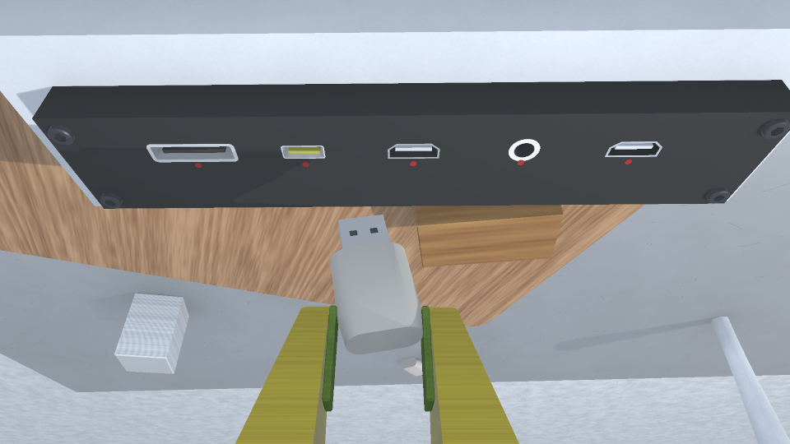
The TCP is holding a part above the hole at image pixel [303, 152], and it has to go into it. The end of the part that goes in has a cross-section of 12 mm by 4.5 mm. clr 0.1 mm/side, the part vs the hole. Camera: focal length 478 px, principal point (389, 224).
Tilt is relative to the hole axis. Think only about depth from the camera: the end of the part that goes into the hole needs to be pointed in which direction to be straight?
Toward the camera
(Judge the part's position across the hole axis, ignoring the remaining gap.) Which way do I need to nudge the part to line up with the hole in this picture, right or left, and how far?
Left, 17.9 mm
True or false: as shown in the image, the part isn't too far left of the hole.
True
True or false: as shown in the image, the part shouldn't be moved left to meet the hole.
False
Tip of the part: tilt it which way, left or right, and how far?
9° to the right
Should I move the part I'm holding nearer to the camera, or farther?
I should move it farther.
